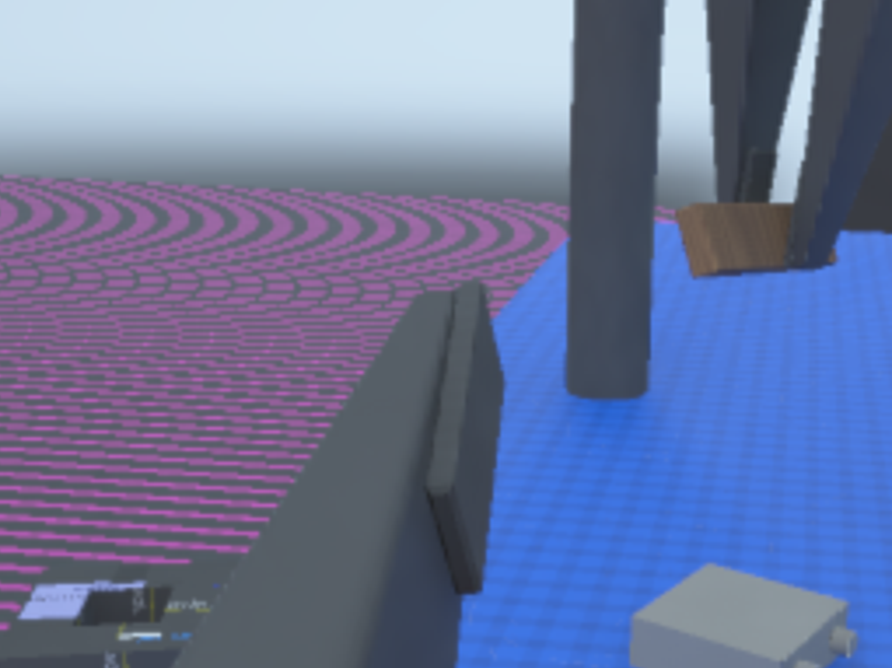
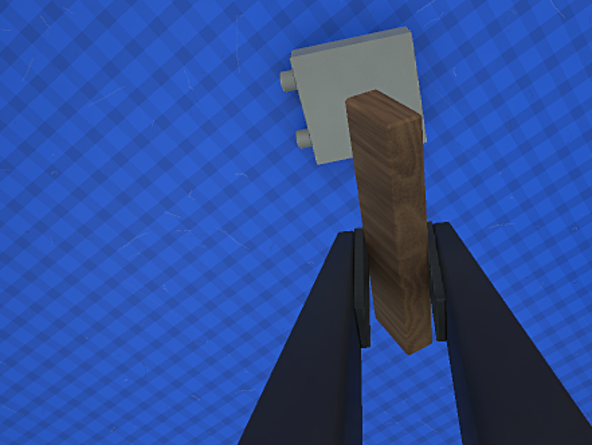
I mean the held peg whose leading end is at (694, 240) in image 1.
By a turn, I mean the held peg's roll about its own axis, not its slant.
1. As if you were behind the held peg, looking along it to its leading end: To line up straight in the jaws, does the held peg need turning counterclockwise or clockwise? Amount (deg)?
Counterclockwise, 29 deg
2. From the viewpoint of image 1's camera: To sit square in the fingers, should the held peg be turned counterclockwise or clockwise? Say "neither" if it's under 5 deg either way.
Clockwise
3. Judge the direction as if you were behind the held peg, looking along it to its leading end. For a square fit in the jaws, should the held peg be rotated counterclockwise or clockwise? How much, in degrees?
Counterclockwise, 29 deg
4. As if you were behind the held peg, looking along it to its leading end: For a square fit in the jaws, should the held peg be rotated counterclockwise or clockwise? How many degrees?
Counterclockwise, 29 deg
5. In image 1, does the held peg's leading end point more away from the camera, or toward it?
Toward
